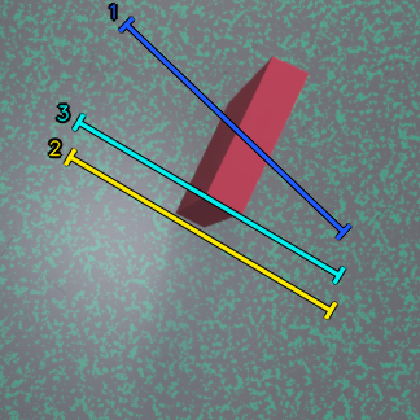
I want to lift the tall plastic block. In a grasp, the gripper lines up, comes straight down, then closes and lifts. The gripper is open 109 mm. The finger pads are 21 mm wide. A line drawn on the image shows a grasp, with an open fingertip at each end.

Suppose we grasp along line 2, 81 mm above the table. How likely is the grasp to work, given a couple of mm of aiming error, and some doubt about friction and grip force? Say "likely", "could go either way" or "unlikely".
unlikely
